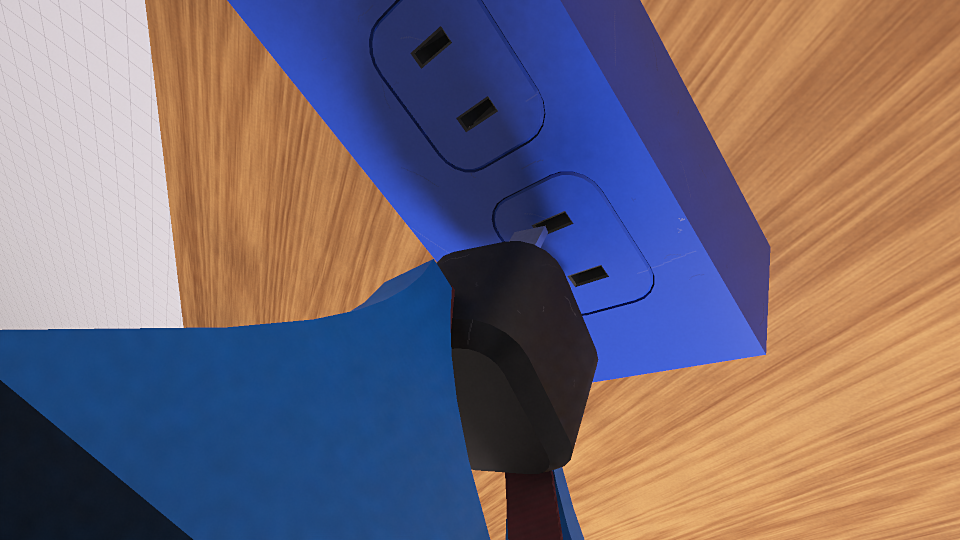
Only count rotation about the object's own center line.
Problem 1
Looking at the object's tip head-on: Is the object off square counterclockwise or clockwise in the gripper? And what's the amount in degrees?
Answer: 4° counterclockwise
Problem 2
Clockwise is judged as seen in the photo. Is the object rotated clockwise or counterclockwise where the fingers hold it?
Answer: clockwise
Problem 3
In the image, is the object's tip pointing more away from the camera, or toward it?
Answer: away
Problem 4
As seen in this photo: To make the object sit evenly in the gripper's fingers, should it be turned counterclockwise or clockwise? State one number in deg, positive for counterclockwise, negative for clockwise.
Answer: +4
